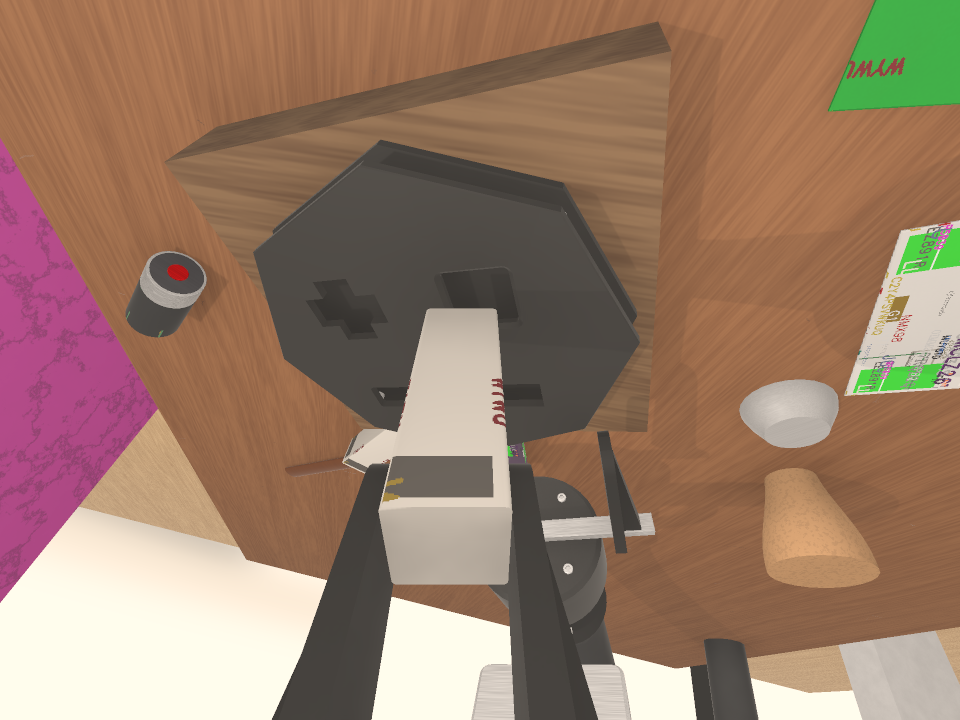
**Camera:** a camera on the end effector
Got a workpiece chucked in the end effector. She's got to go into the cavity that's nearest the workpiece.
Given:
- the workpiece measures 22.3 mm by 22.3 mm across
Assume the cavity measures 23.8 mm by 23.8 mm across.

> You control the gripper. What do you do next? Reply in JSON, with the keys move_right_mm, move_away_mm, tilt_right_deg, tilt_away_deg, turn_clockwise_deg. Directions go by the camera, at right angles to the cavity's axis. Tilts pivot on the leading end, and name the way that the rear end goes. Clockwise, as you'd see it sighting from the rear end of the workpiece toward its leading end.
{"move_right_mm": 2.2, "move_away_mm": -3.9, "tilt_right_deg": -6, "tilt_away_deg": 18, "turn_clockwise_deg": -12}
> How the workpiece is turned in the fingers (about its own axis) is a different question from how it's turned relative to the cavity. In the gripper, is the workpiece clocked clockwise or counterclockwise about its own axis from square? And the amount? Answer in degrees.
0°
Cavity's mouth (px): (479, 301)
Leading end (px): (462, 339)
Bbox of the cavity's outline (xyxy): [437, 269, 519, 328]
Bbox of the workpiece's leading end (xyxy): [426, 308, 497, 368]
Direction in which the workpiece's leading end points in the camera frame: [0.00, -0.53, 0.85]
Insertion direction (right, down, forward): [0.17, -0.73, 0.66]
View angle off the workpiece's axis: 29°
